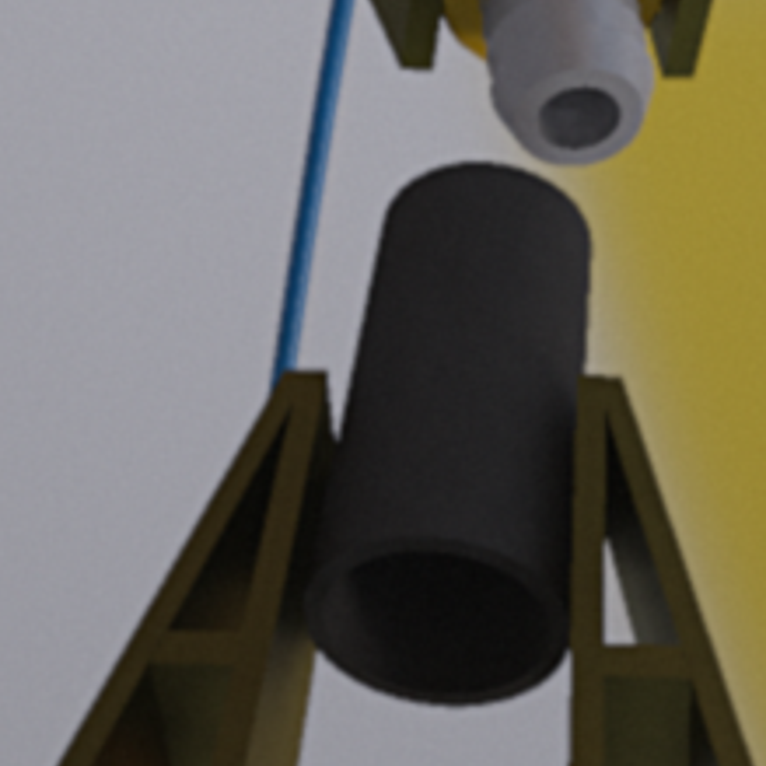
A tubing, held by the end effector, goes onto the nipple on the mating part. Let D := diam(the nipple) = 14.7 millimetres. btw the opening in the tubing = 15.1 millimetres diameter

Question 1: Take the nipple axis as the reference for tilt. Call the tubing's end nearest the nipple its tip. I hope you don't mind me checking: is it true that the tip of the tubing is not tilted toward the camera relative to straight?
Yes

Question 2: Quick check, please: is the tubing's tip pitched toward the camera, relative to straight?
No

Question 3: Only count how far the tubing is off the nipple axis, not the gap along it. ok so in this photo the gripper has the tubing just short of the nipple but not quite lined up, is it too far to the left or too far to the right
too far to the left

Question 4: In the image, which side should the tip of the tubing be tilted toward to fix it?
Left

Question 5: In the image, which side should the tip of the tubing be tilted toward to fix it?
Left

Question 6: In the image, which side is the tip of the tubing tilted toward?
Right

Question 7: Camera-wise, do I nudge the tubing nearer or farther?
nearer

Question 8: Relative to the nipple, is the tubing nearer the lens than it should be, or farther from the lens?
Farther
